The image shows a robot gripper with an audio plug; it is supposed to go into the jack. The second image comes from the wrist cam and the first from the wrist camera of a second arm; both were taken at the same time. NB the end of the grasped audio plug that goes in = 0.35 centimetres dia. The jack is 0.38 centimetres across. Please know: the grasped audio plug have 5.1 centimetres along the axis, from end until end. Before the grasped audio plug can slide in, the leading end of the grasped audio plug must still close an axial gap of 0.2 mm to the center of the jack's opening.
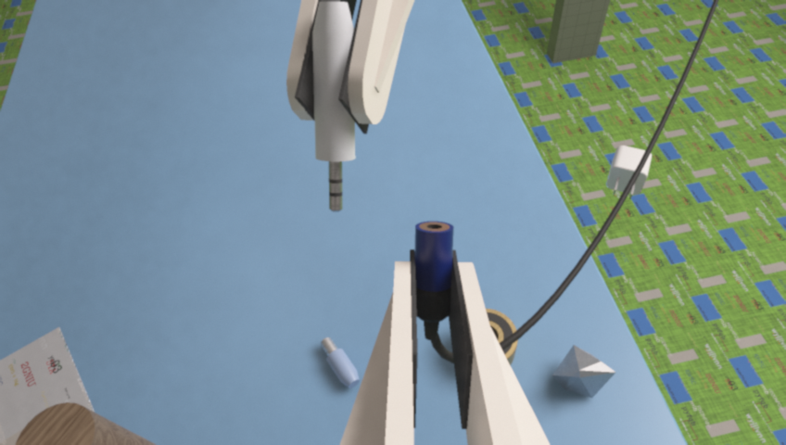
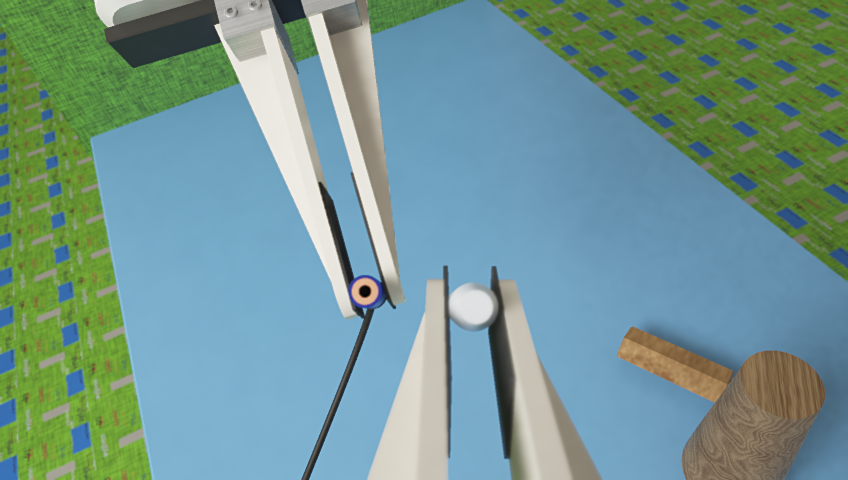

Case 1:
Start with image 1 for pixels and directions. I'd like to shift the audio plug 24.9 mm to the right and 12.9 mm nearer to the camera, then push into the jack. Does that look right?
Yes. It's already straight, so go ahead.
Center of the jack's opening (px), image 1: (434, 226)
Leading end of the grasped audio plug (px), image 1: (335, 210)
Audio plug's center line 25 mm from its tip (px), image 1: (334, 114)
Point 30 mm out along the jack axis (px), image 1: (438, 101)
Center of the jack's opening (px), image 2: (364, 291)
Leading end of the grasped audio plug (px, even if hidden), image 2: (463, 306)
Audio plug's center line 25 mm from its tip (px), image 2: (468, 306)
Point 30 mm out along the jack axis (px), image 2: (351, 286)
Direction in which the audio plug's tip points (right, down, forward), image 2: [0.02, 0.10, 0.99]
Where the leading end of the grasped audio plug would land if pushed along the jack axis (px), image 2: (463, 306)
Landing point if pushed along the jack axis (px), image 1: (336, 211)
